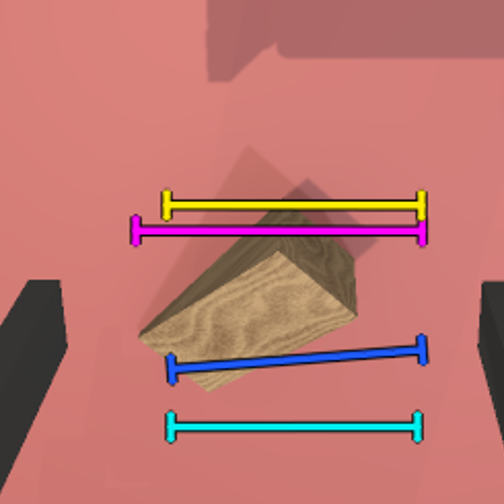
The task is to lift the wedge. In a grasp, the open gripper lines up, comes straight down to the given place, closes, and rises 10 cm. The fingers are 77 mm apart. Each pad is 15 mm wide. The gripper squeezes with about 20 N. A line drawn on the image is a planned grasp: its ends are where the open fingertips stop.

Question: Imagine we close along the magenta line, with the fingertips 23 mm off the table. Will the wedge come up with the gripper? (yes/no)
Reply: no
